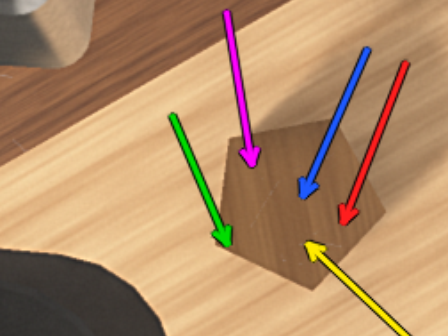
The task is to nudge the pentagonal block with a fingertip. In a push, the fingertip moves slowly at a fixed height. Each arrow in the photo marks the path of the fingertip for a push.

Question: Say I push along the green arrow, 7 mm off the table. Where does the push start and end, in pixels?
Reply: From (172, 116) to (227, 243)

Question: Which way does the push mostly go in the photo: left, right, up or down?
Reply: down

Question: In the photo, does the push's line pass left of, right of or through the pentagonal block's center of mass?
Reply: Left of it

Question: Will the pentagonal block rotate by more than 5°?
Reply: Yes
